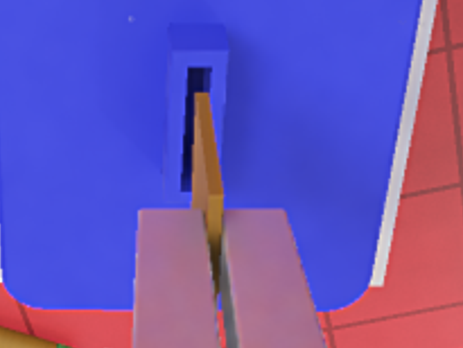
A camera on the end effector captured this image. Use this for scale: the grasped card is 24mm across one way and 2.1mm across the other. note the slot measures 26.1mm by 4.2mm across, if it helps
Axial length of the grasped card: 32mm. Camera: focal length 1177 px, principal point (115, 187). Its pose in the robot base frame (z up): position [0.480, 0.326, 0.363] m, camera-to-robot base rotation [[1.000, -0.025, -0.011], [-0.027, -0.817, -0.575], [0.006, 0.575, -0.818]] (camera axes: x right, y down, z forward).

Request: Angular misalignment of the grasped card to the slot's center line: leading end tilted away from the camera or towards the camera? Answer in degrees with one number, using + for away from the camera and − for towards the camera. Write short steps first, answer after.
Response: If it were straight, the grasped card would be seen about 34° from end-on
It's seen about 30° from end-on
Its back end leans 34 - 30 = 4° towards the camera, so its leading end points away from the camera
Answer: 4
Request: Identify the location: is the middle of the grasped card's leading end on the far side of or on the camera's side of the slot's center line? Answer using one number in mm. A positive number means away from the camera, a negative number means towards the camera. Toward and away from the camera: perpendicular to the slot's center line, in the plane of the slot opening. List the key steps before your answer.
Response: Leading end at (199, 155), slot at (195, 131)
Gap along the axis ≈ 10.7 mm
Pushed straight in, it lands at (195, 122)
Its miss has a component of 9.6 px towards the camera
Scale that way ≈ 4.83 px/mm
Offset = 9.6 / 4.83 = 2.0 mm
Answer: -2.0
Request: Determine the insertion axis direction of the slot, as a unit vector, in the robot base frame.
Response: [0.00, 0.00, -1.00]
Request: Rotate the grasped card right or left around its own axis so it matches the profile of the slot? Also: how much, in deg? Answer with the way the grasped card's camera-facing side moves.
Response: 1° right
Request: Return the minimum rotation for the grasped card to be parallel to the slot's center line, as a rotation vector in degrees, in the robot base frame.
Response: [4, 0, 0]
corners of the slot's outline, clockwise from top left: (187, 66), (212, 66), (202, 192), (180, 192)
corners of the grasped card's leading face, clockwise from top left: (195, 91), (208, 91), (202, 216), (190, 216)
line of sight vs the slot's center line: 33°
